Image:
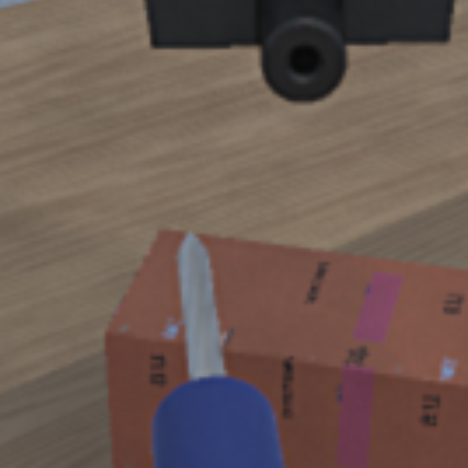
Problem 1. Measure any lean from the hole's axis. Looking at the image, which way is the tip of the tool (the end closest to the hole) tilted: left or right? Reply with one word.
left
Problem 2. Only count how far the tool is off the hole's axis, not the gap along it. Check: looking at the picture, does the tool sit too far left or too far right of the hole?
Too far left
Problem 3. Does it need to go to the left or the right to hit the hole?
right
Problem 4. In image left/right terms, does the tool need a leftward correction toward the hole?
No
